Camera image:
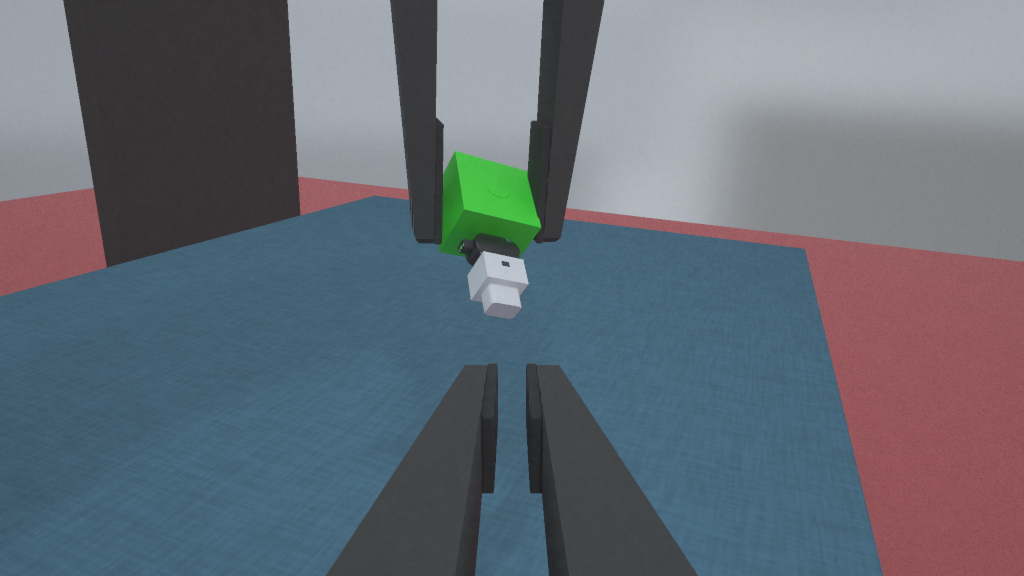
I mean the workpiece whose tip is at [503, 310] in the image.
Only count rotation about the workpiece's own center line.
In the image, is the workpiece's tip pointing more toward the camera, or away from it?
Toward
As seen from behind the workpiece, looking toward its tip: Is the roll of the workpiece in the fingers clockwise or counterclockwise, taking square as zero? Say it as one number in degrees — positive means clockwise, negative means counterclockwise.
-18
